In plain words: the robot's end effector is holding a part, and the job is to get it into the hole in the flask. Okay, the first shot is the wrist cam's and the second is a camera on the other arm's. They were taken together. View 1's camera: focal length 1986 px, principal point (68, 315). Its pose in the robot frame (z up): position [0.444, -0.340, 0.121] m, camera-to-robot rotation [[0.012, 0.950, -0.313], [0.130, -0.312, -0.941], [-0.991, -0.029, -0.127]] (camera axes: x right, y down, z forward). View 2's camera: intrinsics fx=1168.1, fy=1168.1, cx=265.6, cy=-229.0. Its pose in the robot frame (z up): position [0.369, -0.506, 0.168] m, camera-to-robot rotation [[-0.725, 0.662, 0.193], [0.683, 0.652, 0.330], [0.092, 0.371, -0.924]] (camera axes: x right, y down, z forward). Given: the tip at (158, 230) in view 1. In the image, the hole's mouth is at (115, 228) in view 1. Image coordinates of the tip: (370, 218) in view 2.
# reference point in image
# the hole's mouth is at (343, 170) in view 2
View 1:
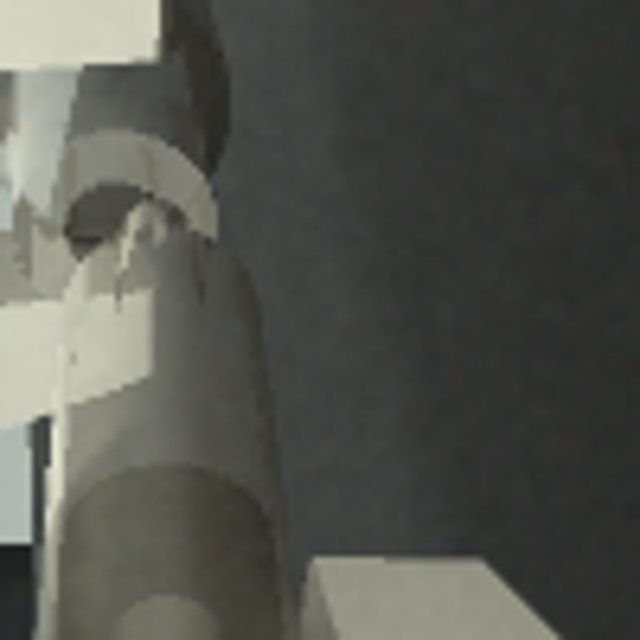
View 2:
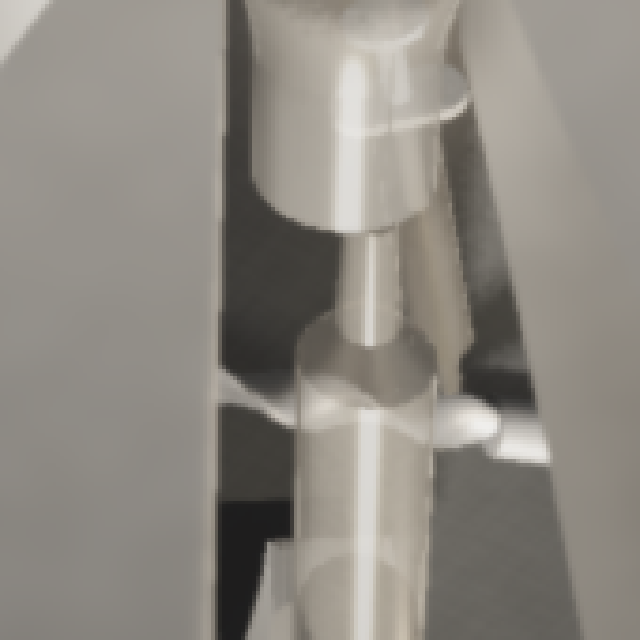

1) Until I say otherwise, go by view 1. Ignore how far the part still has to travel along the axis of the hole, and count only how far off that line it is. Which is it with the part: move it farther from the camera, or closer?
Move it farther from the camera, 2.0 mm.
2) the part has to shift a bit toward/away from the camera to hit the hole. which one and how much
away, 2.0 mm
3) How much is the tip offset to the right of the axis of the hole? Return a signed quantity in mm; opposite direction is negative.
+2.6
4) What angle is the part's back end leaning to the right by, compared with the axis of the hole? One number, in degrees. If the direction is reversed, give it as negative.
-3
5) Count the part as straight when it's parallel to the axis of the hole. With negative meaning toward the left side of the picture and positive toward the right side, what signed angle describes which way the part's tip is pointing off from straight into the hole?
+3°
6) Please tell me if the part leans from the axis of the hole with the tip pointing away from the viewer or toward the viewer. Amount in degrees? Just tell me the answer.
Away, 1 degree
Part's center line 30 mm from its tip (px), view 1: (164, 484)
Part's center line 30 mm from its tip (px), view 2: (360, 543)
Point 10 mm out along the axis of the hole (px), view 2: (339, 286)
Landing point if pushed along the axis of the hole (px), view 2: (373, 150)
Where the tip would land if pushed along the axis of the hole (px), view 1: (152, 193)
